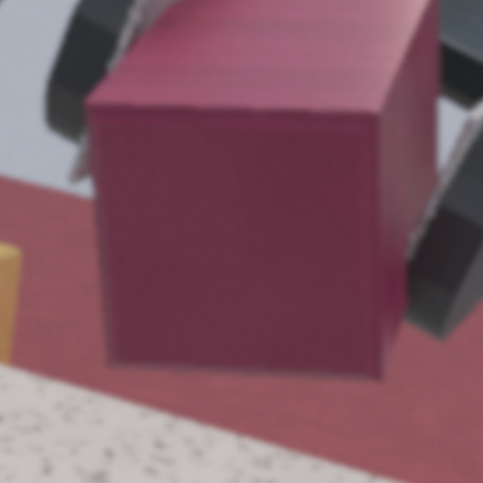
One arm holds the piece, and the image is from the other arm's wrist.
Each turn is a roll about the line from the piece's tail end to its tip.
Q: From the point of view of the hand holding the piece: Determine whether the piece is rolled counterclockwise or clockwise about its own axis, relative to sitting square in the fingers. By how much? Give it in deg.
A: clockwise, 23°
